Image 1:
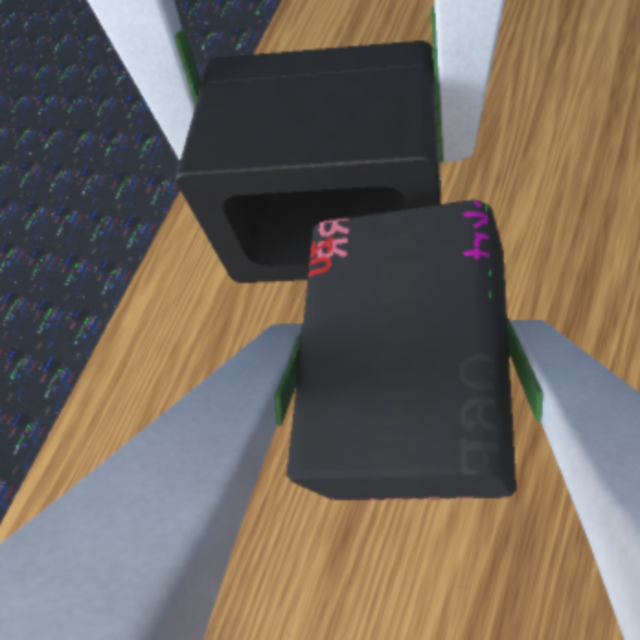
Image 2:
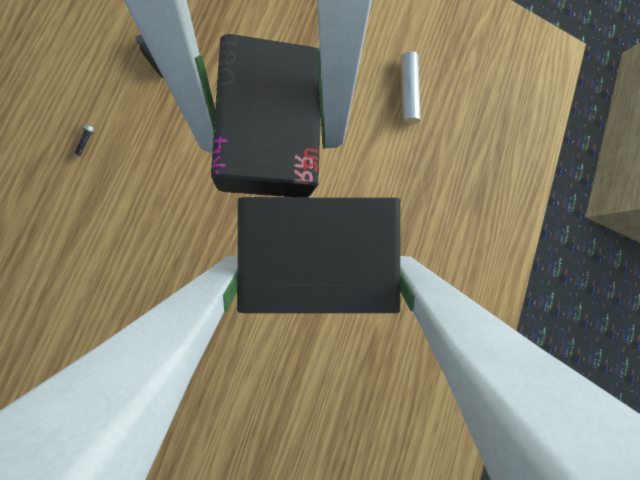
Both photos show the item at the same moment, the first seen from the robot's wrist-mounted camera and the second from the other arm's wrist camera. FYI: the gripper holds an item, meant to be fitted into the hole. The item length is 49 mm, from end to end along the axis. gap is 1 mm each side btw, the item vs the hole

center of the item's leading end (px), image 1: (410, 238)
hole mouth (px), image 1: (320, 229)
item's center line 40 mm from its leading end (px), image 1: (405, 433)
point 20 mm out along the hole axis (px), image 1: (313, 309)
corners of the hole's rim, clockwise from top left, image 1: (215, 196), (403, 184), (413, 259), (251, 267)
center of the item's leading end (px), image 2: (265, 188)
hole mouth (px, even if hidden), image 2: (319, 203)
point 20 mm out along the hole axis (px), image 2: (319, 148)
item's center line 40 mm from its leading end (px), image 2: (270, 82)
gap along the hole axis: 5.2 mm
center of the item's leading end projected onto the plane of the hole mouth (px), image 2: (265, 203)
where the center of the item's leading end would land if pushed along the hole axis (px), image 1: (410, 219)

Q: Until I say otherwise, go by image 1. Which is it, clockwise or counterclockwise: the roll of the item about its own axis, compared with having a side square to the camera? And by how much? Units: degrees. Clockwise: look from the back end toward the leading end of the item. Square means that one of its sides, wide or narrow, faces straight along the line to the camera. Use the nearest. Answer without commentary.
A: counterclockwise, 16°

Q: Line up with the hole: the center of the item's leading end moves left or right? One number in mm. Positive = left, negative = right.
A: 18.7

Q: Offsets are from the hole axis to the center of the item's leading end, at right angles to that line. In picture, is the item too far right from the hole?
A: Yes

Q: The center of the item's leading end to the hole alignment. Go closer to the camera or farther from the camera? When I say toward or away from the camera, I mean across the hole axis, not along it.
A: farther

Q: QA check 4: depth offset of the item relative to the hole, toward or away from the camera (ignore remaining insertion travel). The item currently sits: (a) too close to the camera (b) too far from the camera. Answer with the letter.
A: a

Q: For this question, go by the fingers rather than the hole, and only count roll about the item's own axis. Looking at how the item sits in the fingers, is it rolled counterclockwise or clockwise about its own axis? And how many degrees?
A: counterclockwise, 15°

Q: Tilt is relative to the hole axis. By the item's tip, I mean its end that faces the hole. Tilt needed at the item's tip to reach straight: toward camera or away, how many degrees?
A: Away, 6°

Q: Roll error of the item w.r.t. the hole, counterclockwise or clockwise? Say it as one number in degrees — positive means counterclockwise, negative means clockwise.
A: 10

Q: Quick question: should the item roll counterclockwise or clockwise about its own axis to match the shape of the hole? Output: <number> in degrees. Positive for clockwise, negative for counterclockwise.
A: 10

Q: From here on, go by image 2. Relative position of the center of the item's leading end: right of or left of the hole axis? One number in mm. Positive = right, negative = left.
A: -19.4

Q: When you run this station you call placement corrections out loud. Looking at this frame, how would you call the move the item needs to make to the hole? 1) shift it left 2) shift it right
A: 2

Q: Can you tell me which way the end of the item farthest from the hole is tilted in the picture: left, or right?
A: Right

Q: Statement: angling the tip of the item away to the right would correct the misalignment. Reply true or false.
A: true

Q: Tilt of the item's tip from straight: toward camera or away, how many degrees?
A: Toward, 6°
